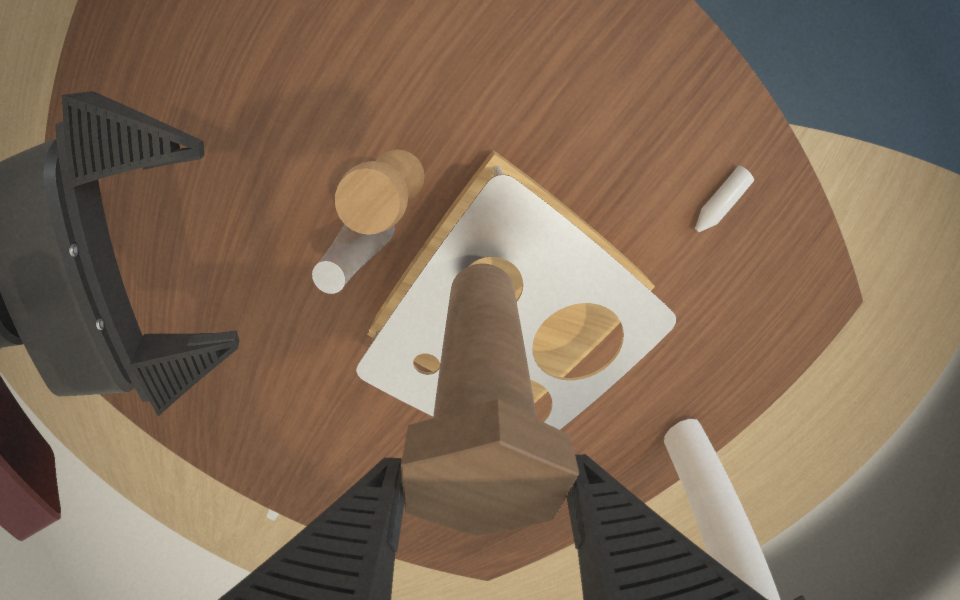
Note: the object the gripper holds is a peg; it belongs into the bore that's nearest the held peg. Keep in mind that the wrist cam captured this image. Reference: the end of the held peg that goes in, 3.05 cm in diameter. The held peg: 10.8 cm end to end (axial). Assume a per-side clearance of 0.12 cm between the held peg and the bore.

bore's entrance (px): (491, 286)
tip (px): (482, 292)
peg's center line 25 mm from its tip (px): (483, 320)
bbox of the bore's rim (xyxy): [460, 256, 523, 313]
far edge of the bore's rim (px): (492, 313)
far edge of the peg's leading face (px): (483, 319)
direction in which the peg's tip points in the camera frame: [0.00, -0.48, 0.88]
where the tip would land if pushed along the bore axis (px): (482, 279)
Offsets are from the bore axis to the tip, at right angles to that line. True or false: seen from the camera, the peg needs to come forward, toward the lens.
False
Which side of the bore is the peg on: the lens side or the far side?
the lens side
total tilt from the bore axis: 0°
